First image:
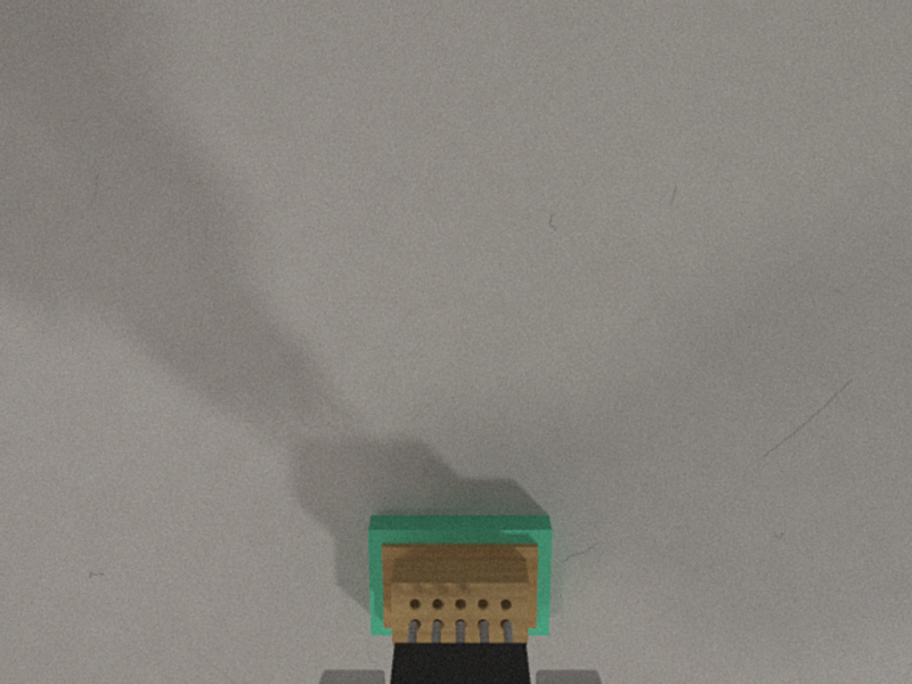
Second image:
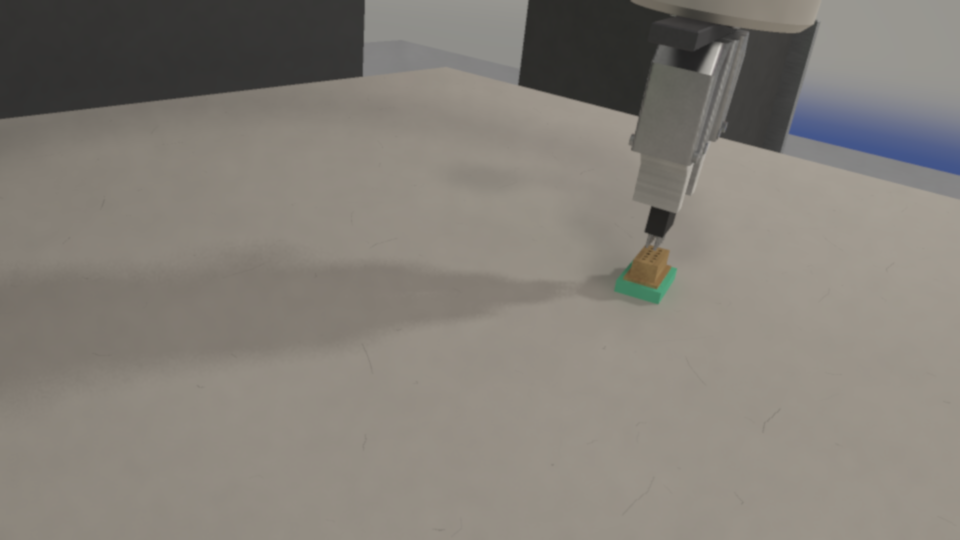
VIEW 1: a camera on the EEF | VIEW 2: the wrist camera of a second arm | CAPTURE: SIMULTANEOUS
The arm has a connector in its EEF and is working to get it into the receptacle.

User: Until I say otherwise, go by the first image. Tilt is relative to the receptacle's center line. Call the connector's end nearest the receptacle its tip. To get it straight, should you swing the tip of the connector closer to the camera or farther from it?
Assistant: farther
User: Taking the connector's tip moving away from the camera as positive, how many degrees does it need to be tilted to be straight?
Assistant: 3°
